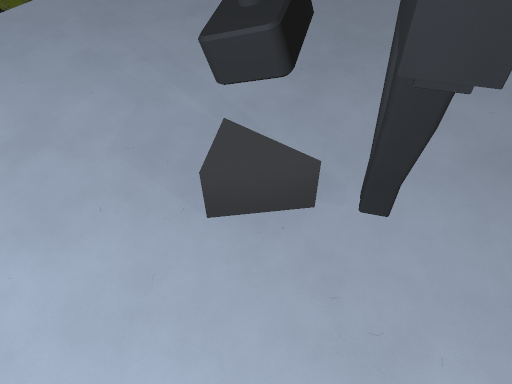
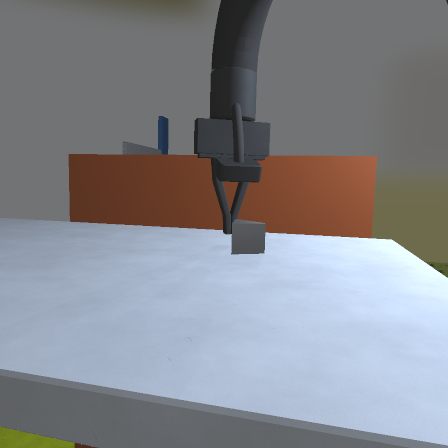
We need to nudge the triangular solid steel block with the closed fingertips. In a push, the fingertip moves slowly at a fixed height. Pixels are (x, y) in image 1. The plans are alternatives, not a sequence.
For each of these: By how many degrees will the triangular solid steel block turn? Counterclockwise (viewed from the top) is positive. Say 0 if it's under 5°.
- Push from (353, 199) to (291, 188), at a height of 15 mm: 0
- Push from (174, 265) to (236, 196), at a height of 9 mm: -21
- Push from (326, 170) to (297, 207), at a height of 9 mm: -35
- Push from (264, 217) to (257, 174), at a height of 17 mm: 22
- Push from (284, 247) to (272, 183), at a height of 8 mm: 49
